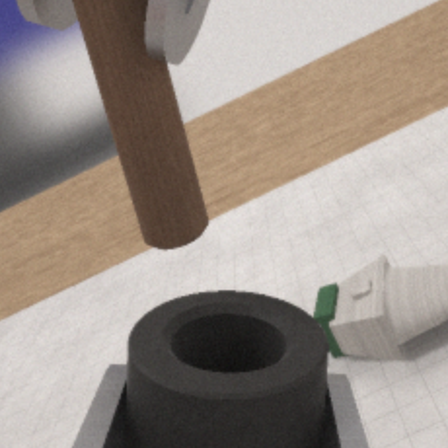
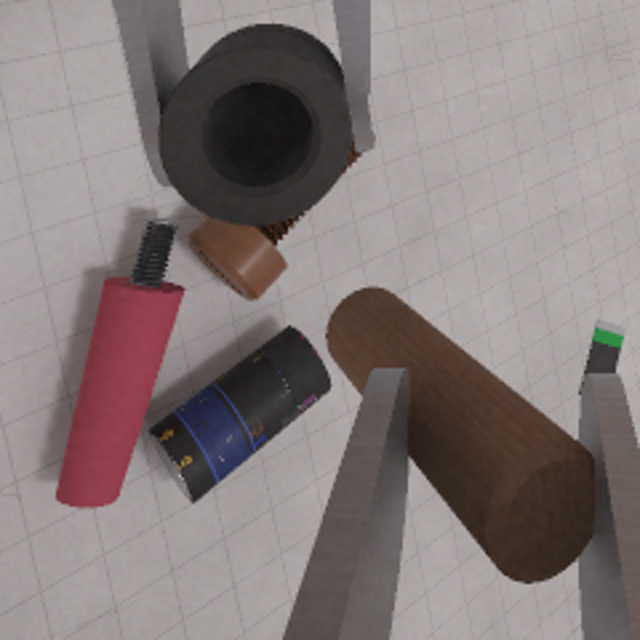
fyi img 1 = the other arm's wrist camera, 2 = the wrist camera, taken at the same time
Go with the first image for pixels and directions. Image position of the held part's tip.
[178, 236]
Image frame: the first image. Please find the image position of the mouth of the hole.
[229, 333]
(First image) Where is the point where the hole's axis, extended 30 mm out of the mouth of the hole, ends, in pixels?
[241, 91]
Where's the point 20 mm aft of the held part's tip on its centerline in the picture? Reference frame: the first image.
[147, 125]
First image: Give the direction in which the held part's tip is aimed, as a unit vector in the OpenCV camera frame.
[0.21, 0.95, 0.24]
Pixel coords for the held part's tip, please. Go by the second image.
[364, 326]
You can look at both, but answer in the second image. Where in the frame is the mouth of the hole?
[257, 137]
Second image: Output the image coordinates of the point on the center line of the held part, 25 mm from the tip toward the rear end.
[432, 394]
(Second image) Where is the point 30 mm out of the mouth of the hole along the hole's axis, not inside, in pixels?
[231, 219]
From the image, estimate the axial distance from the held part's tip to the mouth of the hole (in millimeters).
1
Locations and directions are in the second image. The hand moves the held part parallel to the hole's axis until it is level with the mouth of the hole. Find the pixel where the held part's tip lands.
[364, 321]
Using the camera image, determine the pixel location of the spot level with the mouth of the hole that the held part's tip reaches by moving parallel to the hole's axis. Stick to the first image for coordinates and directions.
[178, 244]
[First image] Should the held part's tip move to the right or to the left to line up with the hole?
right
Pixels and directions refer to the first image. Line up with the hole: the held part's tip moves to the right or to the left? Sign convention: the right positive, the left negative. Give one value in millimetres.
8
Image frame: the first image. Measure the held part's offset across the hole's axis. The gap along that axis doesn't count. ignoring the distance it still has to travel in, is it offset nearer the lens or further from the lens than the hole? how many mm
further from the lens, 29 mm
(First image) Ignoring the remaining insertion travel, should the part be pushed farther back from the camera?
No.
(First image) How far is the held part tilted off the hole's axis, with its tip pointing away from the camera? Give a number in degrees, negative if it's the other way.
5
